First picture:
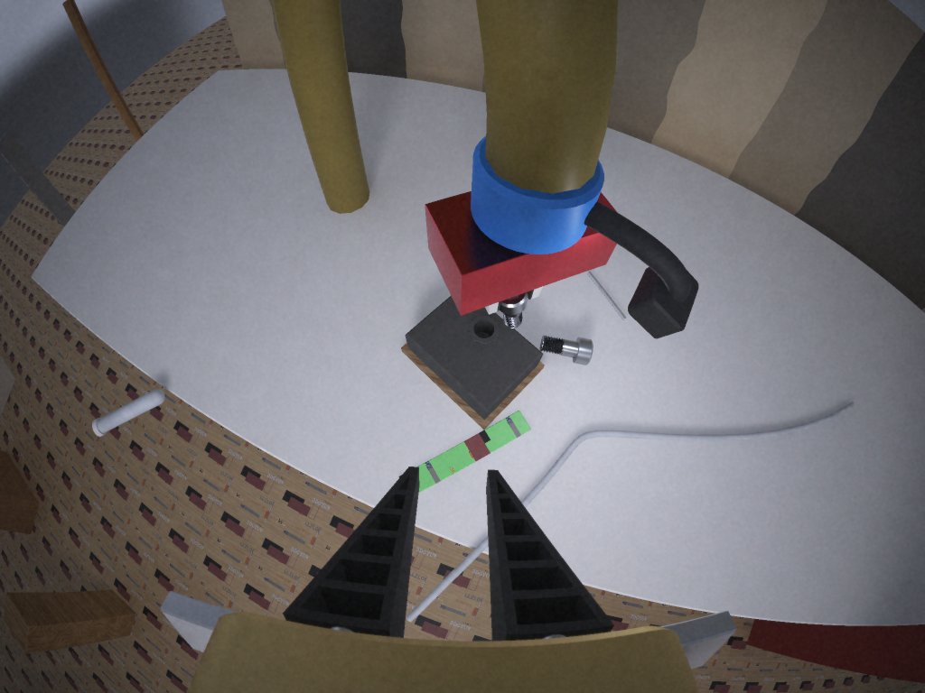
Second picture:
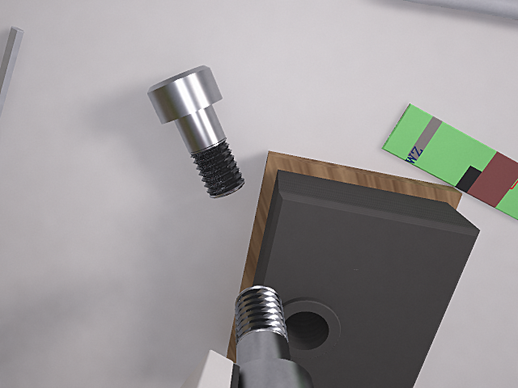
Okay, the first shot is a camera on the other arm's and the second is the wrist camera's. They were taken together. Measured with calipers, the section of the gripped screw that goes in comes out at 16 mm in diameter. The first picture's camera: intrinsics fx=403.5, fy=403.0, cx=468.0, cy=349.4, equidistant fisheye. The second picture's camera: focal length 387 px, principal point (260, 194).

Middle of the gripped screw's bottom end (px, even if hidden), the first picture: (513, 320)
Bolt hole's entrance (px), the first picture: (484, 329)
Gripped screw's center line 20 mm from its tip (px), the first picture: (512, 309)
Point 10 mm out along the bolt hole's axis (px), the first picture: (484, 323)
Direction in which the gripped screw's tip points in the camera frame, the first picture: [0.13, 0.38, 0.91]
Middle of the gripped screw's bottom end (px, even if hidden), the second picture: (258, 302)
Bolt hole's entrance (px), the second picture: (305, 331)
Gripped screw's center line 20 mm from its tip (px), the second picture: (262, 349)
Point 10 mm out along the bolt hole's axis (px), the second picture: (307, 350)
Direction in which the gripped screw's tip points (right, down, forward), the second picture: [-0.07, -0.45, 0.89]
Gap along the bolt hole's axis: 7 mm
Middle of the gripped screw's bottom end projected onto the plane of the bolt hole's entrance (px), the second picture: (258, 290)
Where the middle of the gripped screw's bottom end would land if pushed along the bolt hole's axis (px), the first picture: (511, 324)
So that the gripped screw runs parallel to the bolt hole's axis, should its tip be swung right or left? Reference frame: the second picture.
Right
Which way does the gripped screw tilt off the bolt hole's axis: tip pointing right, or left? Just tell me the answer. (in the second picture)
Left
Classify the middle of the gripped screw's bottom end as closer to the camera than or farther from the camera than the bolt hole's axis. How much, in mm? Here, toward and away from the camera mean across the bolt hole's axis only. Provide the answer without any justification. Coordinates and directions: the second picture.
18 mm closer
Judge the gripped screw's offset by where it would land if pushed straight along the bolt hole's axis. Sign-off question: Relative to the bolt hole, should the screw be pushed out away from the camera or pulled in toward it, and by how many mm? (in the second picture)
Out away from the camera, 18 mm
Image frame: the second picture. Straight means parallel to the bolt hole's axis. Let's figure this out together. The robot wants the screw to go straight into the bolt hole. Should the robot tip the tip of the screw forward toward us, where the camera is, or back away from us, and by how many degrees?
Back away from us, 7 degrees.
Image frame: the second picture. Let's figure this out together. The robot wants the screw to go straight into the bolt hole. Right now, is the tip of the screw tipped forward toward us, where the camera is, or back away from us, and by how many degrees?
Forward toward us, 7 degrees.
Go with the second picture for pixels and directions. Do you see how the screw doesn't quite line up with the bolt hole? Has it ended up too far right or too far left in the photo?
It's ended up too far left.
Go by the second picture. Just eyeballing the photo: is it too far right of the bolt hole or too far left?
It's too far left.
